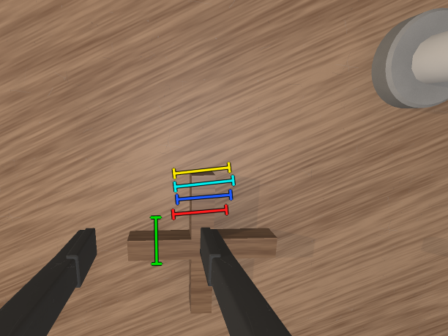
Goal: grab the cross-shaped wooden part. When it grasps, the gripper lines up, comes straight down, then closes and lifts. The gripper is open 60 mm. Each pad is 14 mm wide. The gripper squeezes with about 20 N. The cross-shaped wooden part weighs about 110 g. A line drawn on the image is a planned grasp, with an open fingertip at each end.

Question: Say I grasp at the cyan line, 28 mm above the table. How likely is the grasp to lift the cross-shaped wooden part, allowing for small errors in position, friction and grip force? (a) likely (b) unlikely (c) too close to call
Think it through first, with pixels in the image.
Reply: Open fingertips: (175, 186) and (233, 180)
Way in: clear.
Between the pads: nothing. They close 3 mm short of it.
Answer: b
